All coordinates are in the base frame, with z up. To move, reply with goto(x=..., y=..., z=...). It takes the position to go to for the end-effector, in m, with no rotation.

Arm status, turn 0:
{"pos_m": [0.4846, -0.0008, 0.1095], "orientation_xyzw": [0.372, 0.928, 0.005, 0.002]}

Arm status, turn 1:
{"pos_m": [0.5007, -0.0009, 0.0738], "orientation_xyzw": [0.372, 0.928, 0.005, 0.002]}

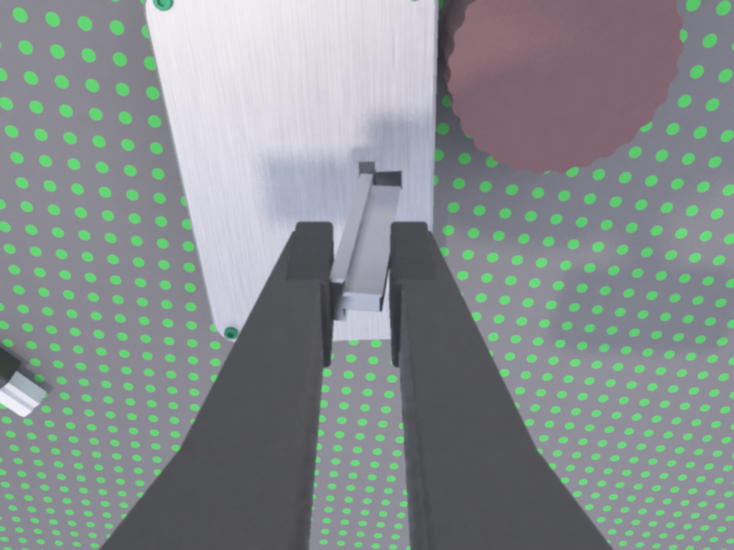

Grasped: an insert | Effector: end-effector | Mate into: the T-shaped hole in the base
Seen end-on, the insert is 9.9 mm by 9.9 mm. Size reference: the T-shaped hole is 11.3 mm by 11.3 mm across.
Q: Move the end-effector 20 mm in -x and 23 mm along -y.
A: goto(x=0.4807, y=-0.0239, z=0.0738)
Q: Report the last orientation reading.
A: [0.372, 0.928, 0.005, 0.002]
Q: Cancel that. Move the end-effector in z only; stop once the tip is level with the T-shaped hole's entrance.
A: goto(x=0.5007, y=-0.0009, z=0.0610)
